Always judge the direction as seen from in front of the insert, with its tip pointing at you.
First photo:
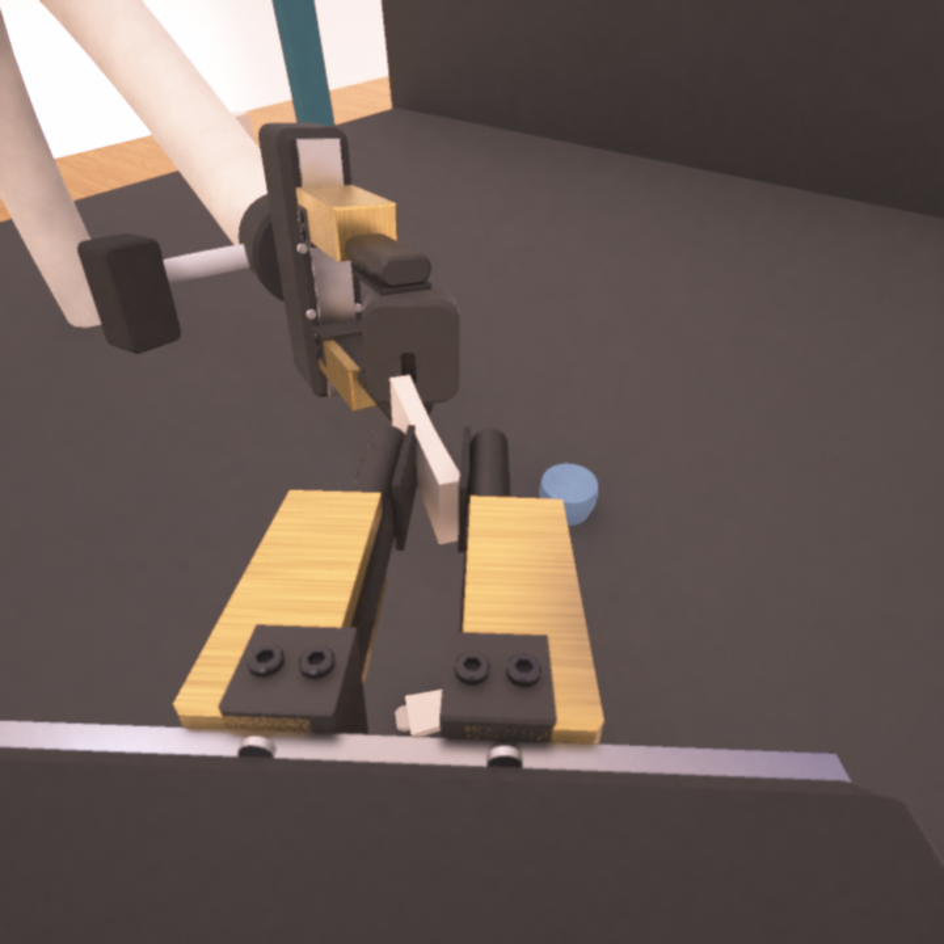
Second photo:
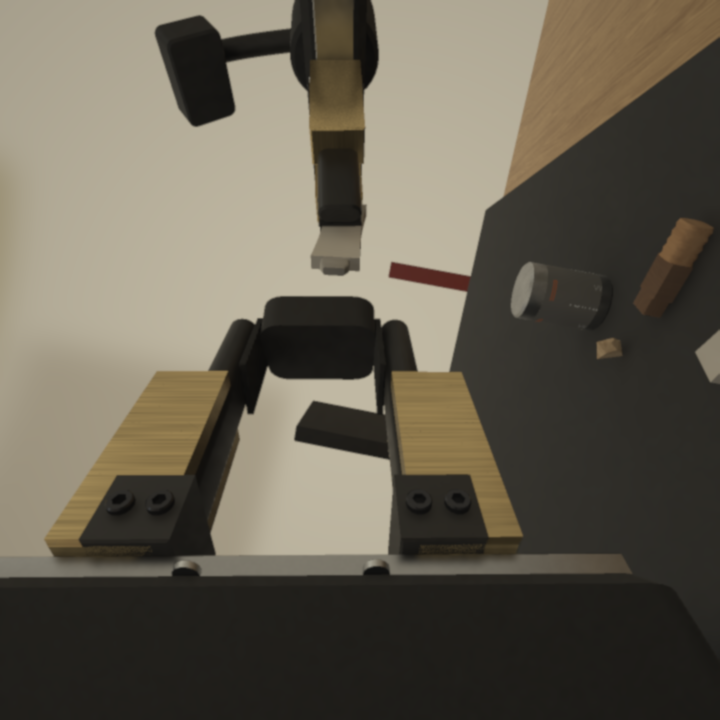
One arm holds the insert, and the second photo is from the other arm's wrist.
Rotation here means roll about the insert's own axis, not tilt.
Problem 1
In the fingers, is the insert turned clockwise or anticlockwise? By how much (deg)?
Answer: anticlockwise, 1.2 deg
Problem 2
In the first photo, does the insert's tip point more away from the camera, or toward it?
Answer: away
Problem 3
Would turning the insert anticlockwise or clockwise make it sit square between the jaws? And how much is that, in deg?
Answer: clockwise, 1.2 deg
